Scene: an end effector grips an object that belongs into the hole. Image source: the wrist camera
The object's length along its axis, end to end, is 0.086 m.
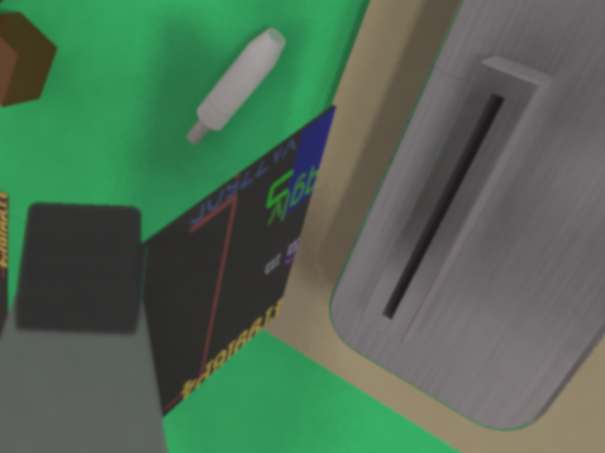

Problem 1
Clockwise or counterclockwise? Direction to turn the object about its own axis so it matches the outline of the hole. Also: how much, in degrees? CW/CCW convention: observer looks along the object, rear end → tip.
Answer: 0 degrees
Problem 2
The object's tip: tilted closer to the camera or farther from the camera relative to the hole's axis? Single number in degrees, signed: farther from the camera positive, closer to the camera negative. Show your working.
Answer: Tip at [302, 221]
50 mm back along its center line: [154, 344]
If it were straight, that would be at [157, 295]
The difference has a component of 30.5 px farther from the camera
At about 3.97 px/mm, that's 30.5 / 3.97 = 7.7 mm
Its rear end leans asin(7.7 / 50) = 9° that way, so its tip points closer to the camera
Answer: -9
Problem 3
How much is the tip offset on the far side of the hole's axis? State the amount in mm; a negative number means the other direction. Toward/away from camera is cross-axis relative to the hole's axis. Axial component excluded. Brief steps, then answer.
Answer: Tip at [302, 221], hole at [436, 217]
Gap along the axis ≈ 29.4 mm
Pushed straight in, it lands at [366, 188]
Its miss has a component of 48.0 px farther from the camera
Scale that way ≈ 4.23 px/mm
Offset = 48.0 / 4.23 = 11.3 mm
Answer: 11.3
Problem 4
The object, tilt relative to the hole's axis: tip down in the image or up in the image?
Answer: up
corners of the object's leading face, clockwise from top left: [331, 110], [335, 112], [280, 308], [277, 306]
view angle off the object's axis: 42 degrees
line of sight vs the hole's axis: 26 degrees
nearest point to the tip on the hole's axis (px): [378, 254]
